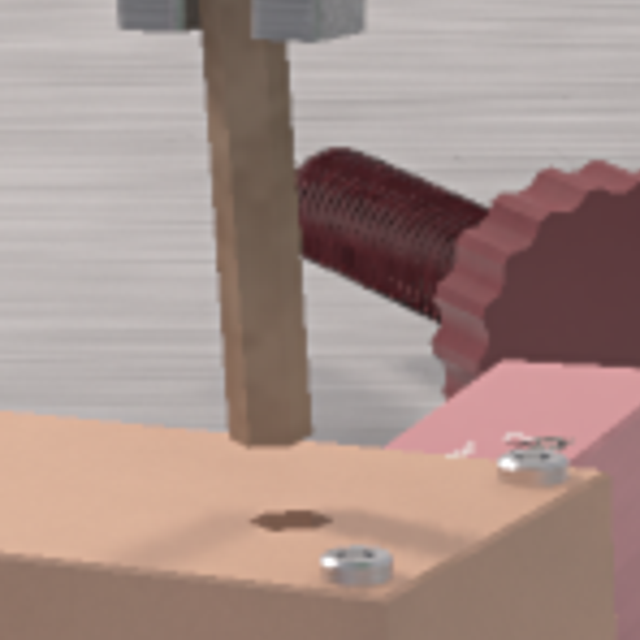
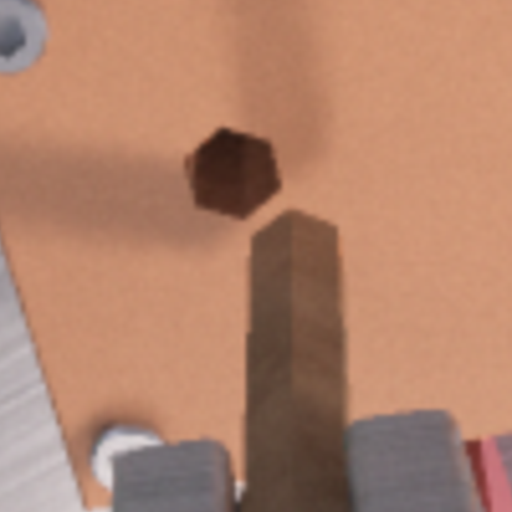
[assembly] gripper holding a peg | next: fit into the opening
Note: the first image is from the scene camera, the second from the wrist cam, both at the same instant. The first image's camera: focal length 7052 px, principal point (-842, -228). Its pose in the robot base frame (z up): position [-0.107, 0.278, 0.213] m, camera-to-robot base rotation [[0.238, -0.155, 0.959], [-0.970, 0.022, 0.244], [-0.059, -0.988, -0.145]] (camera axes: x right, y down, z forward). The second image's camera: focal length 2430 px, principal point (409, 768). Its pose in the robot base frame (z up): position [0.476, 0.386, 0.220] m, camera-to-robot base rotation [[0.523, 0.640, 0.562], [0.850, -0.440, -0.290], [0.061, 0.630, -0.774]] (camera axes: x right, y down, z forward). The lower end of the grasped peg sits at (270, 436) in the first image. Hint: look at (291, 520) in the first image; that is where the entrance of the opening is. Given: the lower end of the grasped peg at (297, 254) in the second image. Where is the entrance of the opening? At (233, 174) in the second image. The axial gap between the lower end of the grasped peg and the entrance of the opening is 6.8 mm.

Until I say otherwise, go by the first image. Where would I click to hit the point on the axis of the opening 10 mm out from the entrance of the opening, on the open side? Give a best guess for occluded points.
(287, 417)
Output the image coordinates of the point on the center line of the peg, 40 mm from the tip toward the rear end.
(243, 31)
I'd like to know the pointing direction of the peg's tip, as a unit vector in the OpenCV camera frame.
[0.10, 0.97, 0.21]
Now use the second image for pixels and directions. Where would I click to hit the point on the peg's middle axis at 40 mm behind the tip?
(299, 500)
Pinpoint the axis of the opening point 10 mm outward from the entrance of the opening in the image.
(233, 232)
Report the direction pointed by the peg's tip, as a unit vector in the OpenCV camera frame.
[-0.04, -0.57, 0.82]
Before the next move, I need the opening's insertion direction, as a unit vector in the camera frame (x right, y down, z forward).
[-0.06, -0.63, 0.77]
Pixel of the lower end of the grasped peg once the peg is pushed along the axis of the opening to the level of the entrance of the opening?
(295, 215)
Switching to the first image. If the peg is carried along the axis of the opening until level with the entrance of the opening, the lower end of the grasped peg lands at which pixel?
(273, 505)
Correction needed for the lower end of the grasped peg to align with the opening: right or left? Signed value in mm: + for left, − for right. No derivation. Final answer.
-1.6
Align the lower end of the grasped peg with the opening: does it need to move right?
yes
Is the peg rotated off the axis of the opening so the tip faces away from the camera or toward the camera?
away
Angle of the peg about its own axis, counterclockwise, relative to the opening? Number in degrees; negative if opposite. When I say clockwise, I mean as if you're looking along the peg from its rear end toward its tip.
-4
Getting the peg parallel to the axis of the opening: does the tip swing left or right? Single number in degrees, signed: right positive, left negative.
-2
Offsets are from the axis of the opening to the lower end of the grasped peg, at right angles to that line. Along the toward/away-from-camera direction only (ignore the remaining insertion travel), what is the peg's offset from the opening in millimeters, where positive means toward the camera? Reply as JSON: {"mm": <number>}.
{"mm": -5.9}
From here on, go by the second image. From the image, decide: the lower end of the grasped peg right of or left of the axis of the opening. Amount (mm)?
right, 4.9 mm
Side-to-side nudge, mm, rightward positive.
-4.9 mm
